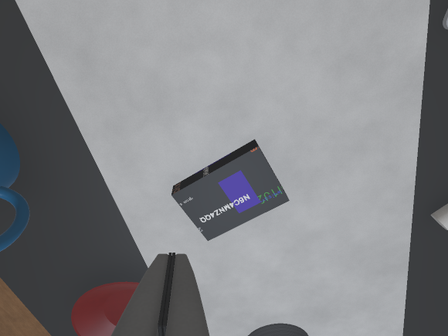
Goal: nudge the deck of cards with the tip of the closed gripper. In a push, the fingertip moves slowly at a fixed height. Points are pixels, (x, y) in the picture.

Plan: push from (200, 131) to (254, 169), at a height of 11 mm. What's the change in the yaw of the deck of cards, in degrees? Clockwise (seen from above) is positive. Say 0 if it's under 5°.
29
